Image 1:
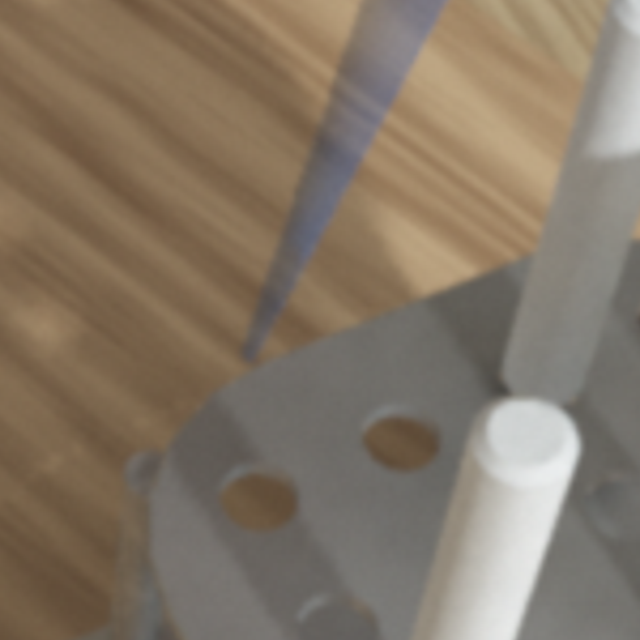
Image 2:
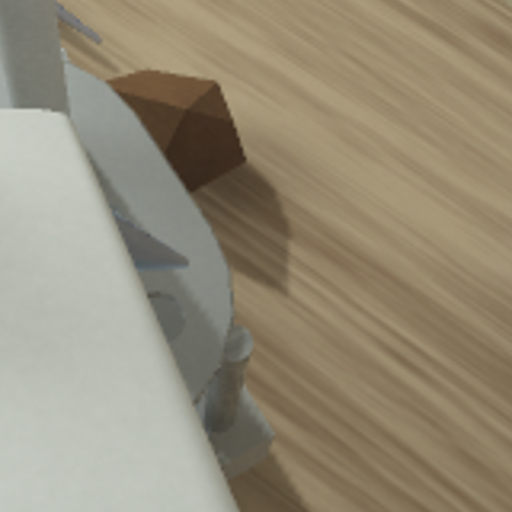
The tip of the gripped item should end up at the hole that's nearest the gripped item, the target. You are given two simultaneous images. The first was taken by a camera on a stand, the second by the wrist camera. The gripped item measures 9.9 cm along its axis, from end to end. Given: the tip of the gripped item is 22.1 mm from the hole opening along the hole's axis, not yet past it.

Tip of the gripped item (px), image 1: (247, 356)
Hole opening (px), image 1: (259, 496)
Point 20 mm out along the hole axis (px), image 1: (279, 379)
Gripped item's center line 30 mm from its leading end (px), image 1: (369, 75)
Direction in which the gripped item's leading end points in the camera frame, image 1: [-0.25, 0.72, 0.65]
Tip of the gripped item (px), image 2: (183, 262)
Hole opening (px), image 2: (157, 318)
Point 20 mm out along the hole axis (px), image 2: (157, 263)
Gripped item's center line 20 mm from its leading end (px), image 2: (140, 251)
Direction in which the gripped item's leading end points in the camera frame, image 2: [0.28, 0.07, 0.96]
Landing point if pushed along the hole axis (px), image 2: (180, 323)
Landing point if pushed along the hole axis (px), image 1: (227, 486)
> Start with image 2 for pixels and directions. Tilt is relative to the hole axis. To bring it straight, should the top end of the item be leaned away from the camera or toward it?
Lean it 18 degrees away from the camera.
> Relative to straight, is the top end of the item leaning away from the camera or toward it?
It leans 18 degrees toward the camera.
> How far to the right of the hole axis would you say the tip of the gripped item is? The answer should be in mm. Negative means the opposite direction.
3
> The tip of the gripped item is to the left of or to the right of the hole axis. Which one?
Right
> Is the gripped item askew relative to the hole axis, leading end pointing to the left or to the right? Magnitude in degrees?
Right, 12°
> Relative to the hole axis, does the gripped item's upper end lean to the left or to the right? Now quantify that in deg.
Left, 12°
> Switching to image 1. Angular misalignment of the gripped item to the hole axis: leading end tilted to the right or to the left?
Left
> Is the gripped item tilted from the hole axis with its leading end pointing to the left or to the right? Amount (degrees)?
Left, 11°
